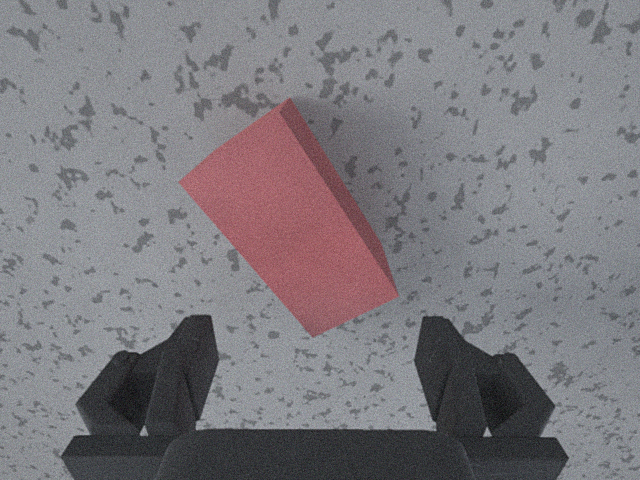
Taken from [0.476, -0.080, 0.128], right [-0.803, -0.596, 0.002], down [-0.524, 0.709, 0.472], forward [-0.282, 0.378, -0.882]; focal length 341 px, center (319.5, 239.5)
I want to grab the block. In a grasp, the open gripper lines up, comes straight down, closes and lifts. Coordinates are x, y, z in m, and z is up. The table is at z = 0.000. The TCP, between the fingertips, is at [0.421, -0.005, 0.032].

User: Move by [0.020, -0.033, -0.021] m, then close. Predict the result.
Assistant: It's held firmly, and lifts cleanly.

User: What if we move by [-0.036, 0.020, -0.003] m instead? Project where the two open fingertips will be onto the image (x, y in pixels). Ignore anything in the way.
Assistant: [270, 397] and [443, 398]

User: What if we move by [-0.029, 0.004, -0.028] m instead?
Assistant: [281, 327] and [439, 328]
